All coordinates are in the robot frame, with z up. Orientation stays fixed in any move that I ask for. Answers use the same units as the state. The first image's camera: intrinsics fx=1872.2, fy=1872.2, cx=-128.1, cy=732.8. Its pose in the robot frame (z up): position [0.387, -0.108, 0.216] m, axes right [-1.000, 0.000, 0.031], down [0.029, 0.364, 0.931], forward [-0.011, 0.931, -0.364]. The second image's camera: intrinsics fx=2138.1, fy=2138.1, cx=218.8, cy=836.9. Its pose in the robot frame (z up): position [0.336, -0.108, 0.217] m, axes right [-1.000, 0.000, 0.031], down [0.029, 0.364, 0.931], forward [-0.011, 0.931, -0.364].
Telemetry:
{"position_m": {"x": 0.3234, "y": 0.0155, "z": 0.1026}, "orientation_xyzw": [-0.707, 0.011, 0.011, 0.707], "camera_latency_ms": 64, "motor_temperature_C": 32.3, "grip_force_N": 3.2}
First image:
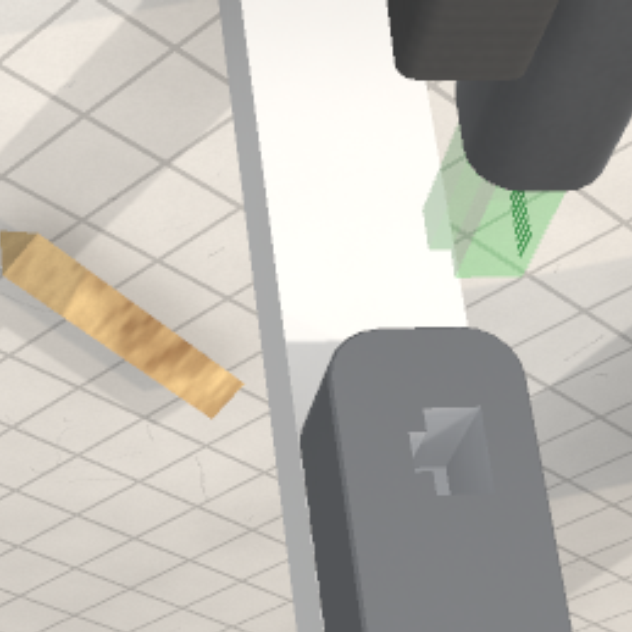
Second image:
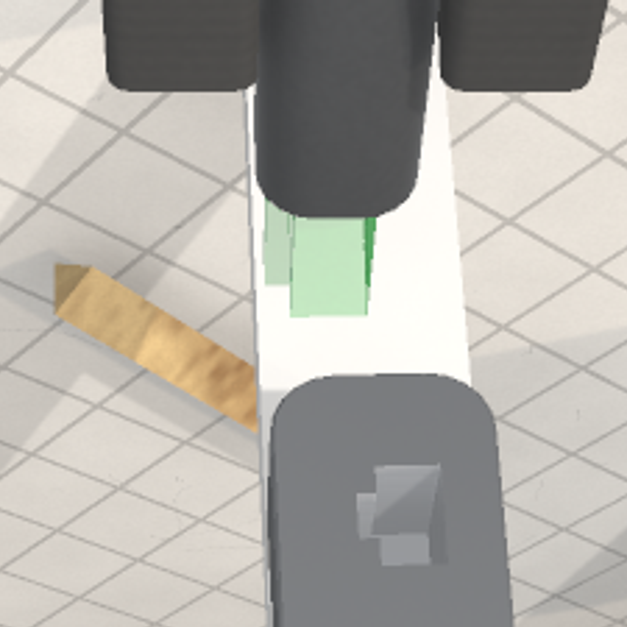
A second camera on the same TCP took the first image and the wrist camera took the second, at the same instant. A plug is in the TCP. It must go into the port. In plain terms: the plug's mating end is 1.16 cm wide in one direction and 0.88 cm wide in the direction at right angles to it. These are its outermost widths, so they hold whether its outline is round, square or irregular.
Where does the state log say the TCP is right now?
{"x": 0.3234, "y": 0.0155, "z": 0.1026}

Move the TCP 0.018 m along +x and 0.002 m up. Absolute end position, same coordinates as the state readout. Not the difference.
{"x": 0.3414, "y": 0.0155, "z": 0.1046}

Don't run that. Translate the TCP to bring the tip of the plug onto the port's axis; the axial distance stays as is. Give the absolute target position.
{"x": 0.3122, "y": 0.0155, "z": 0.1019}
